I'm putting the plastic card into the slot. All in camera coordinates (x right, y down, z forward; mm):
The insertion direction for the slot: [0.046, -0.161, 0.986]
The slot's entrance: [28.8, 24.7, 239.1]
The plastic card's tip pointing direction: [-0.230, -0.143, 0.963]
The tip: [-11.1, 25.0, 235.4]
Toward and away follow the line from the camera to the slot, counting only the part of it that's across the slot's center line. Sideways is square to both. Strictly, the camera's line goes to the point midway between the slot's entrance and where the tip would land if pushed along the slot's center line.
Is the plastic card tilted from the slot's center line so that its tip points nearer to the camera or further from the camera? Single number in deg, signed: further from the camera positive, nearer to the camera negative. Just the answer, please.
1

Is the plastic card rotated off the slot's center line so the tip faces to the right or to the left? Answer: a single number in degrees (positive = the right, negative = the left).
-16

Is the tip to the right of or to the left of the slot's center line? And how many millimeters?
left, 40 mm
